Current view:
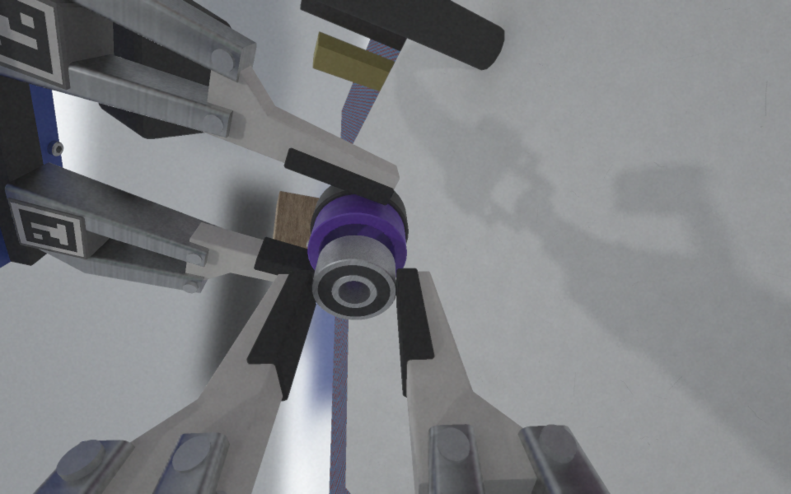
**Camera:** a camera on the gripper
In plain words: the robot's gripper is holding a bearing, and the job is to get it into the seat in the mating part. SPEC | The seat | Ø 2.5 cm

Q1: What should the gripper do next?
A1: It's lined up and straight, so push it straight in.
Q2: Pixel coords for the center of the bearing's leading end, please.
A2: (356, 266)
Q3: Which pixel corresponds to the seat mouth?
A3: (357, 256)
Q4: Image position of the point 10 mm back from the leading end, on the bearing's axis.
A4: (354, 289)
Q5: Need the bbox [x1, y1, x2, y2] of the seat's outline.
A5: [319, 224, 395, 283]
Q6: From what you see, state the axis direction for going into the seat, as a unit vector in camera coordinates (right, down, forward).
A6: [-0.03, -0.59, 0.81]
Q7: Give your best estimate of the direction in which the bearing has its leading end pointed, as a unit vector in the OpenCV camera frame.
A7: [-0.03, -0.59, 0.81]
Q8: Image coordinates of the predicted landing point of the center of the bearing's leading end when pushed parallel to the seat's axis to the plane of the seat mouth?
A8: (357, 256)
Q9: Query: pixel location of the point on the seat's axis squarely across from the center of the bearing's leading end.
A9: (356, 266)
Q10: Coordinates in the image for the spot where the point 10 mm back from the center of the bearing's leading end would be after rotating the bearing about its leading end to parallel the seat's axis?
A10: (354, 289)
